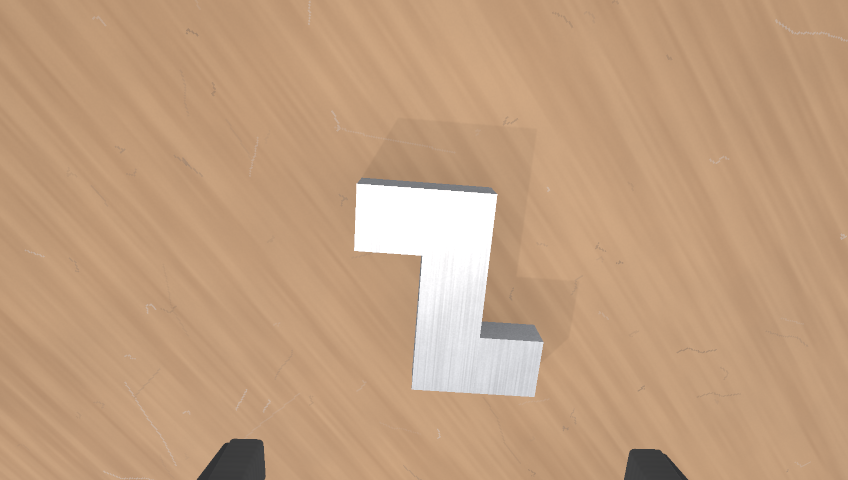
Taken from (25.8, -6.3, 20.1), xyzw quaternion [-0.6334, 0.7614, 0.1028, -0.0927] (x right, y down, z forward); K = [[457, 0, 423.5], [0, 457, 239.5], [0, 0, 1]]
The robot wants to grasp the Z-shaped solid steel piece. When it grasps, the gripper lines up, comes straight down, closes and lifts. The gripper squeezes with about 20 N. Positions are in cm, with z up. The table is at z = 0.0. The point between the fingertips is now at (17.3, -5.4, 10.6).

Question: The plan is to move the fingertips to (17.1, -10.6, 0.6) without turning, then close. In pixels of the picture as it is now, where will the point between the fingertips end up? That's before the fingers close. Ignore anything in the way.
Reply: (545, 286)

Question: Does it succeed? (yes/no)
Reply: no

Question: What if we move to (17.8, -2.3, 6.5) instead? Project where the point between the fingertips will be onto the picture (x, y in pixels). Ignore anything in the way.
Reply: (346, 374)

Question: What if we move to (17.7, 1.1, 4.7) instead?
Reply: (266, 363)

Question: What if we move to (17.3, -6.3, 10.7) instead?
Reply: (481, 459)

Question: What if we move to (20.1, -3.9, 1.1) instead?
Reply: (388, 253)

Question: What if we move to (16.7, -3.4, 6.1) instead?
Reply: (384, 390)
